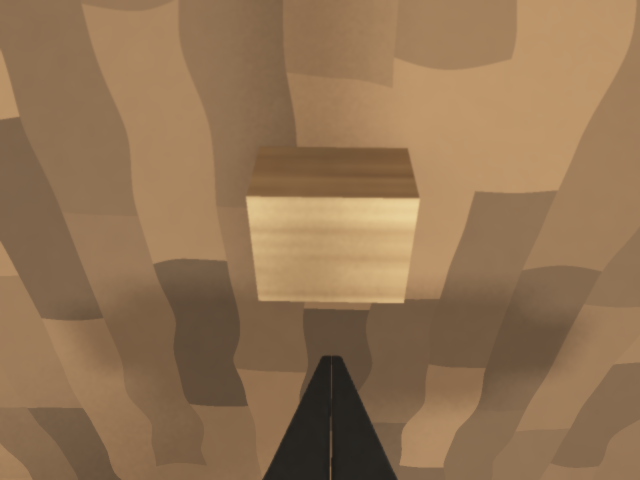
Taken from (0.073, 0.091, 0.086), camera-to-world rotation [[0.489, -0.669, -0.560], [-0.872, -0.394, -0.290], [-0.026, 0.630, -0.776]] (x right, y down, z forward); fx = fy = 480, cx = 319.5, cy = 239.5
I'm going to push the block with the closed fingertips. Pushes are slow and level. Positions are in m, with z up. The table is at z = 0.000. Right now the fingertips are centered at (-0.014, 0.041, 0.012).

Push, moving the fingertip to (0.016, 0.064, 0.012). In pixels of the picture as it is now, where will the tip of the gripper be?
(307, 248)

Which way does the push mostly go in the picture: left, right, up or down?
up

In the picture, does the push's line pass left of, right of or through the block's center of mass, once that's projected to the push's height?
Left of it

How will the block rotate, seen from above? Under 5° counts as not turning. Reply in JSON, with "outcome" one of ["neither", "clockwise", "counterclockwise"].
{"outcome": "clockwise"}
